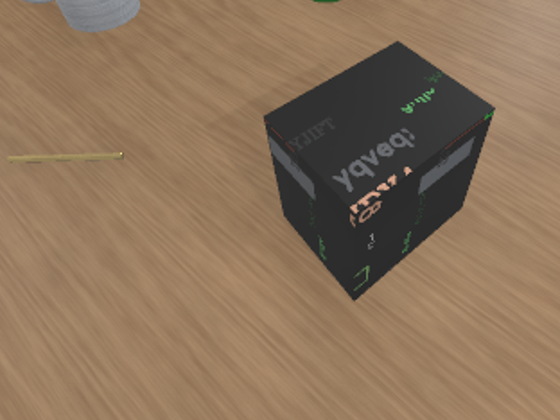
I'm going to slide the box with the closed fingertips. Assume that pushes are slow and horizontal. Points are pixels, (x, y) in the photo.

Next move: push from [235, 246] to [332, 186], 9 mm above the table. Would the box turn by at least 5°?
Yes
